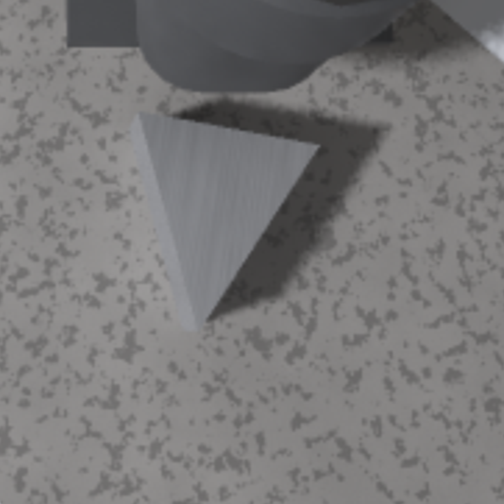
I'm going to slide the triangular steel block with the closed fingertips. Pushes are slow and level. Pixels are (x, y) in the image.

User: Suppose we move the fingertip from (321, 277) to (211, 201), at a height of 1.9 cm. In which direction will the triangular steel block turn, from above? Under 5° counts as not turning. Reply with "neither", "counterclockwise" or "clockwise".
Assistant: neither
